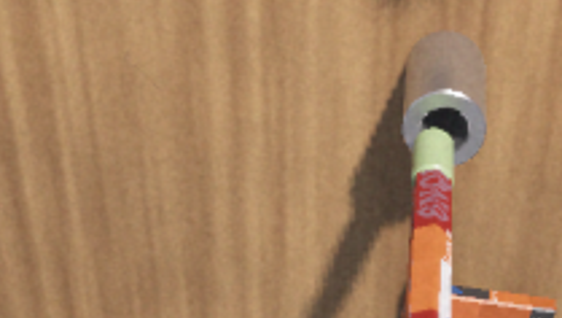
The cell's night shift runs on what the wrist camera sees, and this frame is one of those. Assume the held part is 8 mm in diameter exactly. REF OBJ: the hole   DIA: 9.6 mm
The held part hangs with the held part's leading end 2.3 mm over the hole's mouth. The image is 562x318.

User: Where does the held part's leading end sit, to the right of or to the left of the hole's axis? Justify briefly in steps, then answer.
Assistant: Leading end at x=433, y=144, hole at x=444, y=130
Gap along the axis ≈ 2.3 mm
Pushed straight in, it lands at x=433, y=138
Its miss has a component of 10.4 px left
Scale that way ≈ 5.03 px/mm
Offset = 10.4 / 5.03 = 2.1 mm
Answer: Left
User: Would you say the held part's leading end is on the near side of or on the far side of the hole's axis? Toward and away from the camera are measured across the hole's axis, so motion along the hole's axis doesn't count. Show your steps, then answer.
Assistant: Leading end at x=433, y=144, hole at x=444, y=130
Gap along the axis ≈ 2.3 mm
Pushed straight in, it lands at x=433, y=138
Its miss has a component of 7.3 px to the far side
Scale that way ≈ 4.58 px/mm
Offset = 7.3 / 4.58 = 1.6 mm
Answer: Far side
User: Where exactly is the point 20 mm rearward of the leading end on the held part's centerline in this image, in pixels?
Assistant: x=431, y=200
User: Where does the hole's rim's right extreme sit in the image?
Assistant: x=468, y=131
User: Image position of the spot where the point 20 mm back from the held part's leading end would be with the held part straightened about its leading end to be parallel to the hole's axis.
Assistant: x=431, y=200
